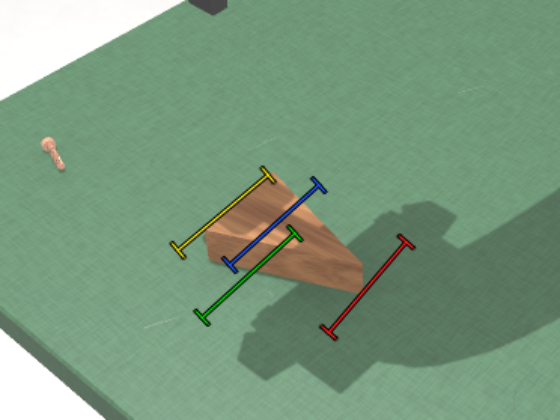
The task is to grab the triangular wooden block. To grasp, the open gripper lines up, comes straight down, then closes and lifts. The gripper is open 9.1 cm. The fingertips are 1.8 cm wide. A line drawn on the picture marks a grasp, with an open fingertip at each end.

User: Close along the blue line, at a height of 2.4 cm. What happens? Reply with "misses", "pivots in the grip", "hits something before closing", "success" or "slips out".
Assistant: success
